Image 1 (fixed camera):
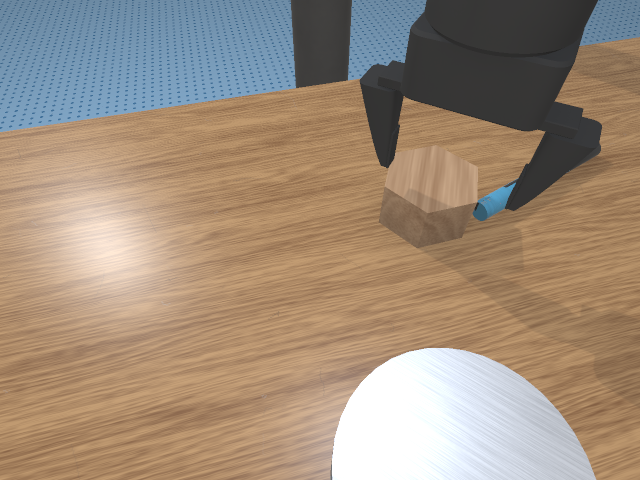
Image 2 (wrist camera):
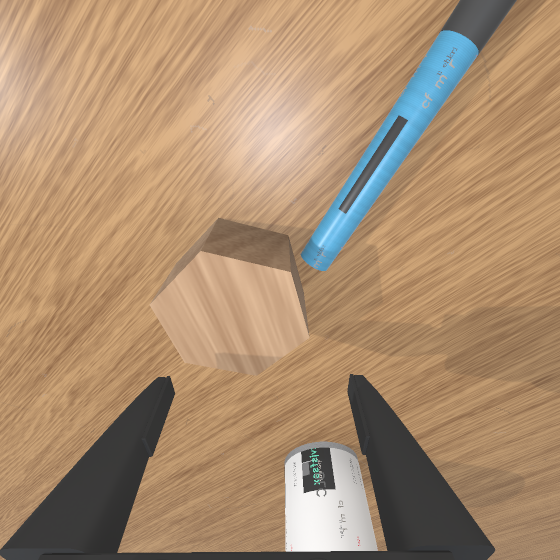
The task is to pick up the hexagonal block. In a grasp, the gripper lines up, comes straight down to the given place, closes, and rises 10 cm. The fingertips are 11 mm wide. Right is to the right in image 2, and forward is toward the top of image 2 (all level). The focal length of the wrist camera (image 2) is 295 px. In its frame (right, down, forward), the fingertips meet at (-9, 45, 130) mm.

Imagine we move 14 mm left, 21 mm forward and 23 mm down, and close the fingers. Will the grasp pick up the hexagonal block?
Yes
